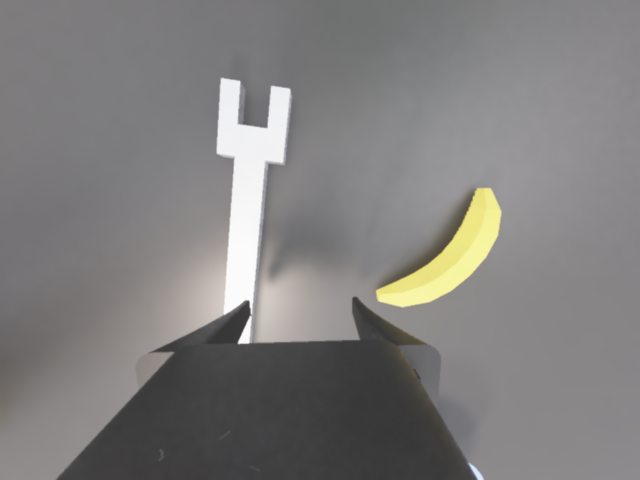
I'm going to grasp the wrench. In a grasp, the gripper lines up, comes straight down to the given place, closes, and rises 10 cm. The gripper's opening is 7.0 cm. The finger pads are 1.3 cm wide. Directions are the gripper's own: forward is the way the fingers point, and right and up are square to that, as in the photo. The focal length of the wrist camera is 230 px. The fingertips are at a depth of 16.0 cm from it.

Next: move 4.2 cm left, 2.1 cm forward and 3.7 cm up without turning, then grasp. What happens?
It's held firmly, and lifts cleanly.

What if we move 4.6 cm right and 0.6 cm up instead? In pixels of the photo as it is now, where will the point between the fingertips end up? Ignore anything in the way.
[368, 296]

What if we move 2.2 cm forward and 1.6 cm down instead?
[303, 312]

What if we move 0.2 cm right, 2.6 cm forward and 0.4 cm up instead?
[306, 286]
